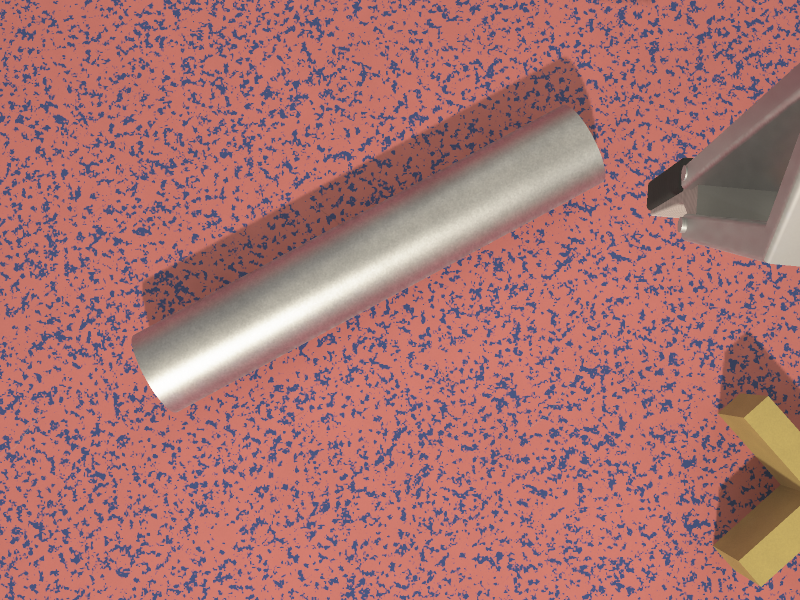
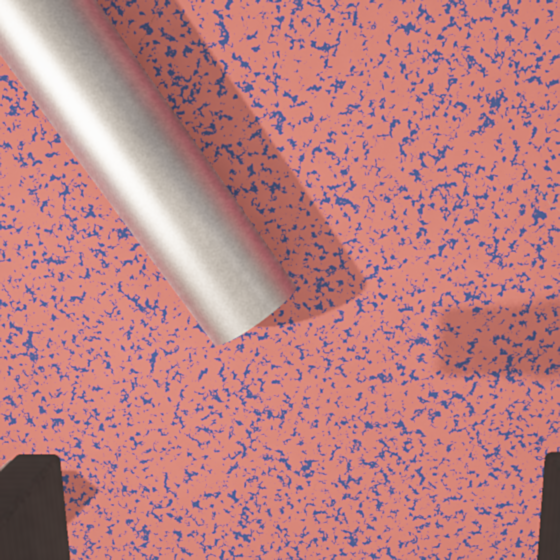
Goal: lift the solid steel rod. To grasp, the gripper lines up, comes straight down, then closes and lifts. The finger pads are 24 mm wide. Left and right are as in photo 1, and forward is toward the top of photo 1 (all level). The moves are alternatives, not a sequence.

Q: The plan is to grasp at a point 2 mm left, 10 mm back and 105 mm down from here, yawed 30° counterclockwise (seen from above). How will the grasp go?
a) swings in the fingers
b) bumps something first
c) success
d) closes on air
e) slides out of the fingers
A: d

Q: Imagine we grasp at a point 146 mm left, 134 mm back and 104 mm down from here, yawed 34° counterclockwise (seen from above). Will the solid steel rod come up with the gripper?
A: No.

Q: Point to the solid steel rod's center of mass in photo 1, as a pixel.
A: (370, 257)

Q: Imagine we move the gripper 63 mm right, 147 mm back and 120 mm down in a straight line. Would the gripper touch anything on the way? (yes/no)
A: yes

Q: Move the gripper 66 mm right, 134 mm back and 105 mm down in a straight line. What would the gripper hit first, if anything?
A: The cross-shaped piece
